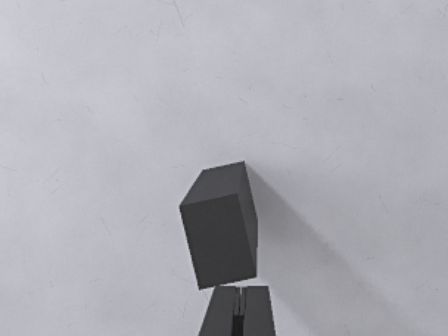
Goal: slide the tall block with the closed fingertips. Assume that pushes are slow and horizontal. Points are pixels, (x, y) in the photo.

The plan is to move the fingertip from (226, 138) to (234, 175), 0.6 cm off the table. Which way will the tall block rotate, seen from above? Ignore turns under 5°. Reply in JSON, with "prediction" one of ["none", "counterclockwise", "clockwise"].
{"prediction": "clockwise"}
